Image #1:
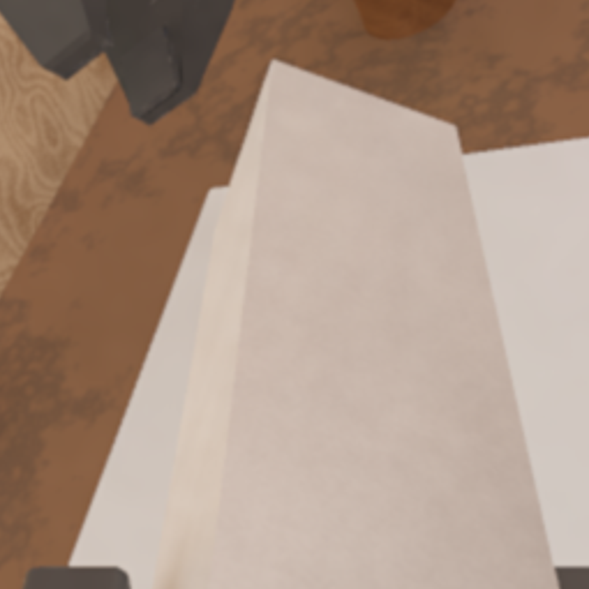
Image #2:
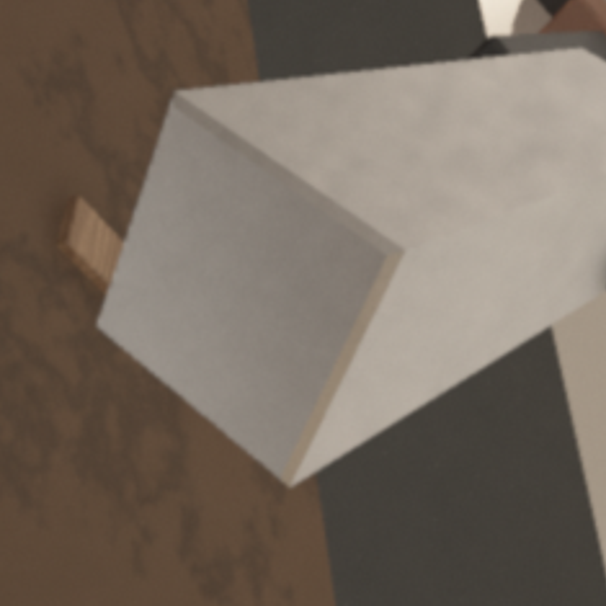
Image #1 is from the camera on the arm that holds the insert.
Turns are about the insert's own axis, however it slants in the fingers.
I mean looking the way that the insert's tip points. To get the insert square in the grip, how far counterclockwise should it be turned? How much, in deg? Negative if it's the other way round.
19
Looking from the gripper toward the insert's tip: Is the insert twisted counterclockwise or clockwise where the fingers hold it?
clockwise
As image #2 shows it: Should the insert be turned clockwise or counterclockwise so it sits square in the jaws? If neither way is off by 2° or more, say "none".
clockwise
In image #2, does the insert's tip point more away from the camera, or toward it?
toward
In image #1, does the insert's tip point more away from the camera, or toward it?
away
